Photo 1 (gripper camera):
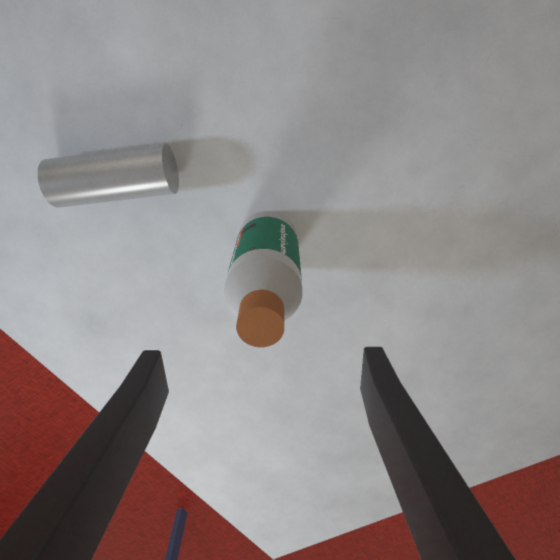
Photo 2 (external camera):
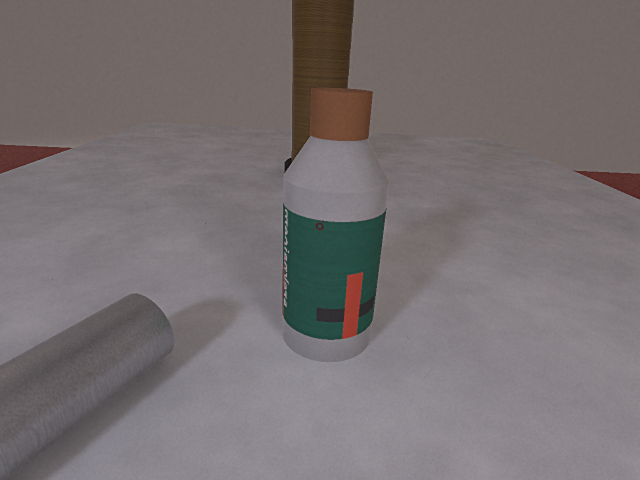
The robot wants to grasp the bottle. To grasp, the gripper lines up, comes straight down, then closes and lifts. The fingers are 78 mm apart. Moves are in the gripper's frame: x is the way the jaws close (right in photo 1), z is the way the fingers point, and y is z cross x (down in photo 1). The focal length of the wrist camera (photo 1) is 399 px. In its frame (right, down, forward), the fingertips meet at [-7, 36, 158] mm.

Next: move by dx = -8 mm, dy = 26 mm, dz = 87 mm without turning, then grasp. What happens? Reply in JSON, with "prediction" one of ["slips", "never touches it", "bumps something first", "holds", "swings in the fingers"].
{"prediction": "holds"}

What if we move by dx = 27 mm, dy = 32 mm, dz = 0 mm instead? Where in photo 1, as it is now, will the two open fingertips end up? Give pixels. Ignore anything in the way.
[238, 429] and [419, 427]

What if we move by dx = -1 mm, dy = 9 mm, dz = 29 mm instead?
[182, 344] and [347, 342]

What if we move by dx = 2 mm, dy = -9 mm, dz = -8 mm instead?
[159, 367] and [371, 364]

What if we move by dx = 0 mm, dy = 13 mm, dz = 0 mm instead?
[170, 397] and [359, 394]
